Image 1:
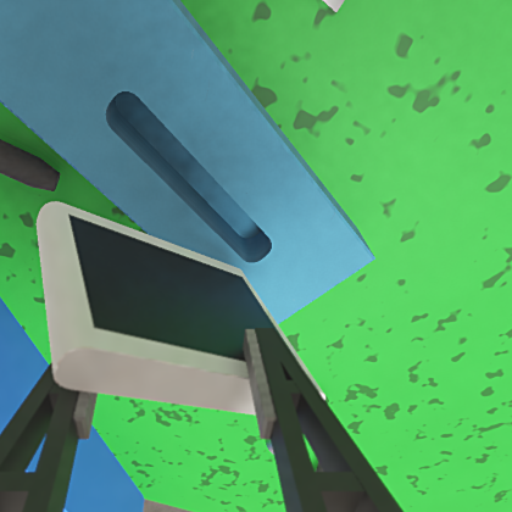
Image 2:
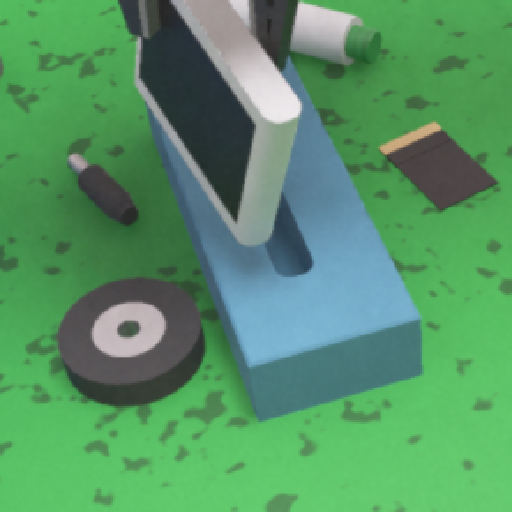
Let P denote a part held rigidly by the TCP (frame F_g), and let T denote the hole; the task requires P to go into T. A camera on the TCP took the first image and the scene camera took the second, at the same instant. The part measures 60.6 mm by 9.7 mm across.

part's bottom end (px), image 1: [152, 254]
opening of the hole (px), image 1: [196, 188]
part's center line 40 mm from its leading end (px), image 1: [199, 359]
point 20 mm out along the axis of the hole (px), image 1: [195, 218]
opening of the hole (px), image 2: [266, 201]
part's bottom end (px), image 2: [201, 155]
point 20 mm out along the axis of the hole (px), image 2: [258, 143]
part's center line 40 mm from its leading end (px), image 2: [217, 48]
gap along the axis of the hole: 20.1 mm
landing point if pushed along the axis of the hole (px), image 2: [212, 213]
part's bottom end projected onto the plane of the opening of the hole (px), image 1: [158, 221]

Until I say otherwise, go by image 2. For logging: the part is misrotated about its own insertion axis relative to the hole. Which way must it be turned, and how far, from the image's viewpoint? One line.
clockwise 14.9 degrees

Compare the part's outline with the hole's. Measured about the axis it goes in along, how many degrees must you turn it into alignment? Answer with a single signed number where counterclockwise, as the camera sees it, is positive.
-14.9 degrees

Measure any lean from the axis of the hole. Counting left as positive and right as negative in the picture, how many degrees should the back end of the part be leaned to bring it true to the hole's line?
12.2°

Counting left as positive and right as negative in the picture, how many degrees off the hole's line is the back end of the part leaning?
-12.2°

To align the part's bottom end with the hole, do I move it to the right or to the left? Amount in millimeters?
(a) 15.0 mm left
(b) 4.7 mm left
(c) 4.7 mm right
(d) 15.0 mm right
d

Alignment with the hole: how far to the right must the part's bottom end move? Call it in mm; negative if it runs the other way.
15.0

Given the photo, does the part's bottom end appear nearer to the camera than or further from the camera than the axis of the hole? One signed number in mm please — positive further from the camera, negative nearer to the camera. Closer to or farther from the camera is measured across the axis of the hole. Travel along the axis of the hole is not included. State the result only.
-1.4

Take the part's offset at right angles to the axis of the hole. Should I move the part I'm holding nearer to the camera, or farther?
I should move it farther.

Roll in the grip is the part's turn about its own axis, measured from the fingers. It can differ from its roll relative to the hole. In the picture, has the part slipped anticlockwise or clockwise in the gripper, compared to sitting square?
clockwise

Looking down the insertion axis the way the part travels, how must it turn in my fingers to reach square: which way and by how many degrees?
Counterclockwise, 29.6 degrees

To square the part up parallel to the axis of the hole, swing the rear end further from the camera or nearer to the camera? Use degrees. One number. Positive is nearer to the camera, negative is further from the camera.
-14.3

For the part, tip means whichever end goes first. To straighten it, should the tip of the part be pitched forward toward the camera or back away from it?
The tip should be pitched forward toward the camera.

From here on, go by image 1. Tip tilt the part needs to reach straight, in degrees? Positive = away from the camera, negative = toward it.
+2.1°

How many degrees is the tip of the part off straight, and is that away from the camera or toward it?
2.1°, toward the camera
